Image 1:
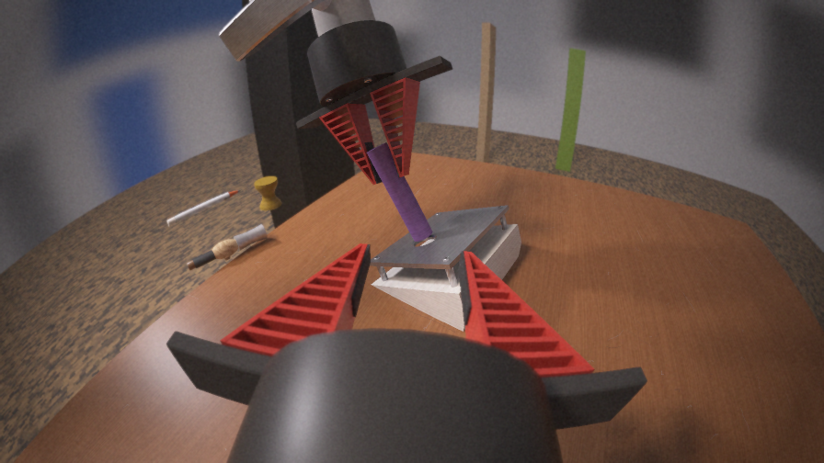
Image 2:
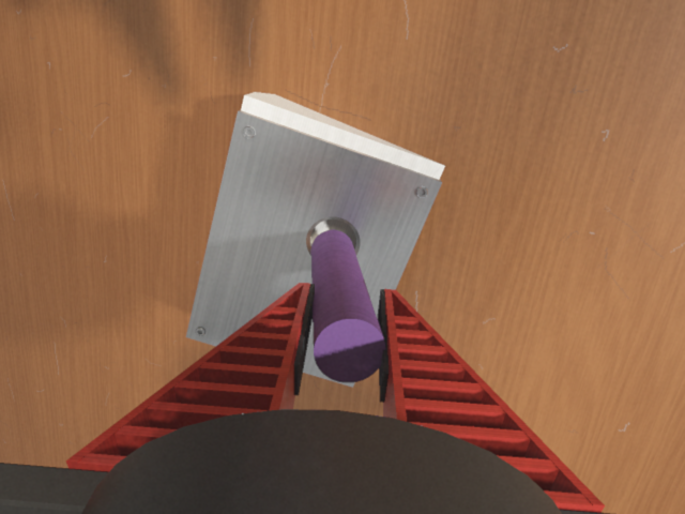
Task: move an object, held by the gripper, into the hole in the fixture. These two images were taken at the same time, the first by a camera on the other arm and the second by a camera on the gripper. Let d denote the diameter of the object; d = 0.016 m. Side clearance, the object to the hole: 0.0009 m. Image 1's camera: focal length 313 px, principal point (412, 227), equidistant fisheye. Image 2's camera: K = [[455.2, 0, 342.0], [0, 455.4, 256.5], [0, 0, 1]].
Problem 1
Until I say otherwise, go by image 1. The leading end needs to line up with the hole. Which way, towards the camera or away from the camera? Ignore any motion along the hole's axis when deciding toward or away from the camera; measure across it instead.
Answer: Towards
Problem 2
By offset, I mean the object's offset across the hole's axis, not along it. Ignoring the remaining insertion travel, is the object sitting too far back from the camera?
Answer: Yes.
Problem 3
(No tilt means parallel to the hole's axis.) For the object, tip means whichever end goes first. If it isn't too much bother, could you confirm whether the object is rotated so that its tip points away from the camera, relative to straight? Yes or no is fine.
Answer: Yes
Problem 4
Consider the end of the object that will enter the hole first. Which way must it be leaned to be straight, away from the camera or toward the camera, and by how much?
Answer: Toward the camera, 2°
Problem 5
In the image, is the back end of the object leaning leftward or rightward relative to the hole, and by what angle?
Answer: Leftward, 8°
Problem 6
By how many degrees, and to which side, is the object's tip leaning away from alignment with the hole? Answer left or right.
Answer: 8 degrees, right
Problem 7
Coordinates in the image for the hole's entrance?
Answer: (423, 240)
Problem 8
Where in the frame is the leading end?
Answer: (423, 235)
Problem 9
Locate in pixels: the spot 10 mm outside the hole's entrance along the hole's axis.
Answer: (419, 228)
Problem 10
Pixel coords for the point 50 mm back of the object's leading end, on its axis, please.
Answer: (392, 178)
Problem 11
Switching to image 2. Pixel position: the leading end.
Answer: (332, 250)
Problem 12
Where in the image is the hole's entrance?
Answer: (333, 242)
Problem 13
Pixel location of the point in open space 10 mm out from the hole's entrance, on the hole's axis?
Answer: (331, 252)
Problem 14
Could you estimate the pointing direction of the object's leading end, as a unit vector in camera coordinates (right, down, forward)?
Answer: [-0.07, -0.31, 0.95]
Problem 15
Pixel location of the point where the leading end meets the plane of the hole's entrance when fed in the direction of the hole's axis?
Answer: (332, 247)
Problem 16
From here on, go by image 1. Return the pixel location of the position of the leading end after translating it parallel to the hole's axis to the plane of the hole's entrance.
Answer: (424, 239)
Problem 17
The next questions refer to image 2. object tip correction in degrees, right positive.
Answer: 6
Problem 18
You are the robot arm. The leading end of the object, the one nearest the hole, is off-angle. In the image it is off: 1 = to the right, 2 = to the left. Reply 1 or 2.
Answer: 2
